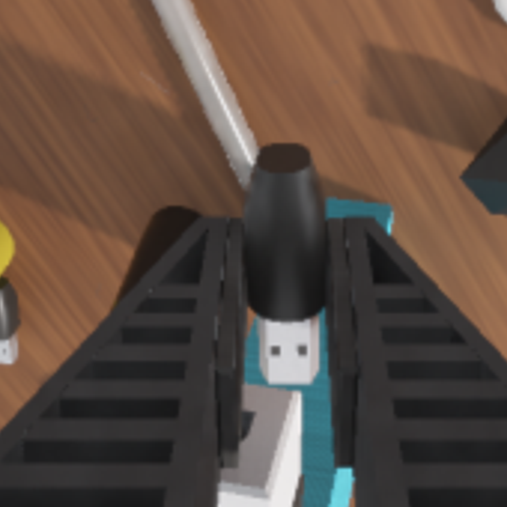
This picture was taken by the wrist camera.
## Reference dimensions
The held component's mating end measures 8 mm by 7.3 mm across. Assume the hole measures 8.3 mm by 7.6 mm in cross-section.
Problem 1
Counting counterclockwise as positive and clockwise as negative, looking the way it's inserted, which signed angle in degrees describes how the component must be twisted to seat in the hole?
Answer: -12°
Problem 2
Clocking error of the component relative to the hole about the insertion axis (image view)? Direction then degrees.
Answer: CCW 12 deg
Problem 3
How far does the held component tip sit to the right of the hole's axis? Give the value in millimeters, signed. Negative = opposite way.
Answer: 9.7
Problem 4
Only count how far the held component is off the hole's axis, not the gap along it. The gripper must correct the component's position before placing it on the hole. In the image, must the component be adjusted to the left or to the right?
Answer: To the left
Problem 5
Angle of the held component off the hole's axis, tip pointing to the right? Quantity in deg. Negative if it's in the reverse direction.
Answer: 1
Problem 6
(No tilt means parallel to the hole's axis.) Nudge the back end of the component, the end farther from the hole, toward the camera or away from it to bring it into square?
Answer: Toward the camera
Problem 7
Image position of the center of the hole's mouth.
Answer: (221, 426)
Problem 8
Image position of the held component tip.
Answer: (289, 366)
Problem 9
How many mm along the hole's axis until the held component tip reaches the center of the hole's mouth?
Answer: 9.5 mm
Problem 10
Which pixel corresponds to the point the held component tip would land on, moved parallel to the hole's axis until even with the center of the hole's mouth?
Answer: (289, 417)
